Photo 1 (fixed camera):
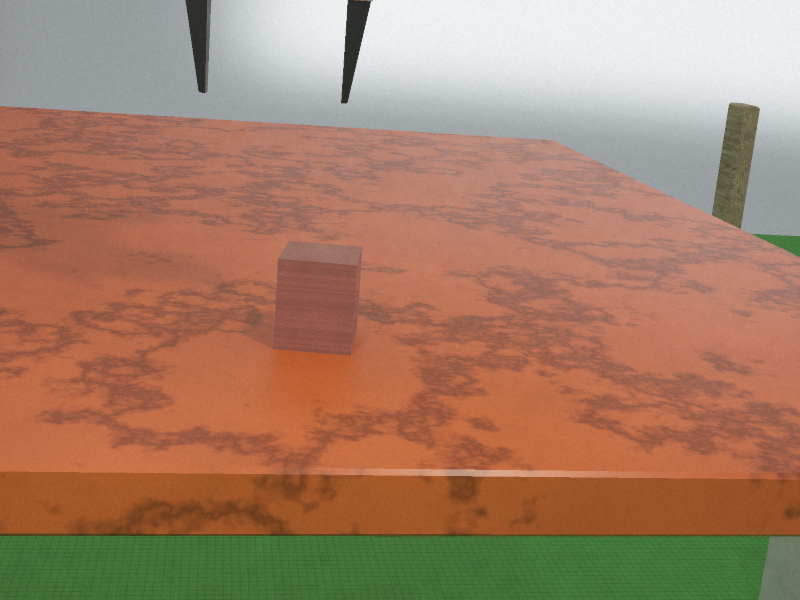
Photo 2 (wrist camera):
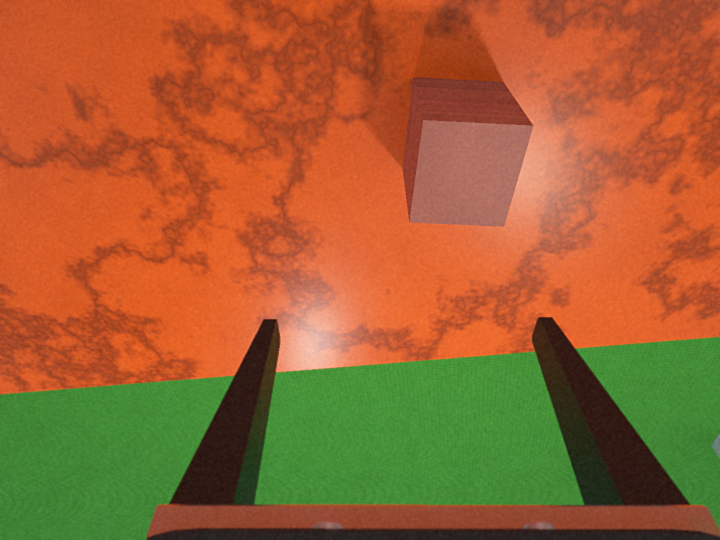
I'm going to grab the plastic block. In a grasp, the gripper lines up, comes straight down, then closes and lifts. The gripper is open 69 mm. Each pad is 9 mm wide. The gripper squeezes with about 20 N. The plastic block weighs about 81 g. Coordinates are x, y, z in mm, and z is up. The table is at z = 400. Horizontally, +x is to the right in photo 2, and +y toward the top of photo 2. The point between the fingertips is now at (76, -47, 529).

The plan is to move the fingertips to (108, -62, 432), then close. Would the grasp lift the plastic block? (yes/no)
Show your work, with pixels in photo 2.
Open fingertips: (383, 193) and (538, 192)
Their height above the table: 32 mm
Way in: clear.
The fingers overlap it by 17 mm from their tips.
Width at the pads: 40 mm
Once gripped, the pads press on it head-on.
Weight: about 81 g
Center of mass: (457, 150), 18 mm horizontally from the middle of where it's gripped
The pads can hold that.
Answer: yes

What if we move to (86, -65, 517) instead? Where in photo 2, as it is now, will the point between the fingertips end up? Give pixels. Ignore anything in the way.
(431, 341)

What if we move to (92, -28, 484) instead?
(449, 184)

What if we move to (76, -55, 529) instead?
(404, 348)

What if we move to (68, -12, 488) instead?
(377, 142)

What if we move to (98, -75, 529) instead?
(470, 392)

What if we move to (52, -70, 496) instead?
(327, 305)

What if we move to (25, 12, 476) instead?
(221, 41)
